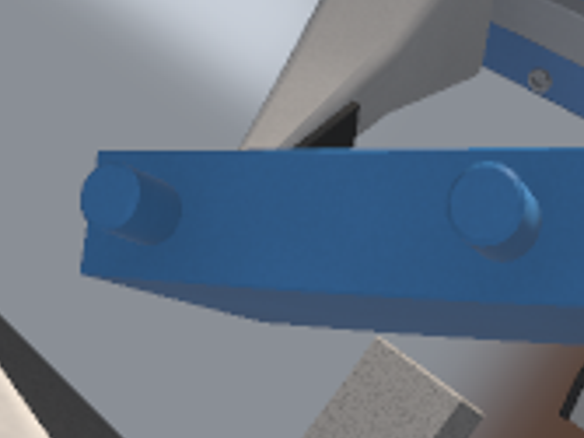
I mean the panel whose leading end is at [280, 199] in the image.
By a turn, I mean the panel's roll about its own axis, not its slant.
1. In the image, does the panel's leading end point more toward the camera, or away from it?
toward
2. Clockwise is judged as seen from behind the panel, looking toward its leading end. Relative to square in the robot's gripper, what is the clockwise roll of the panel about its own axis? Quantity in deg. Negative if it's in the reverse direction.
27.7
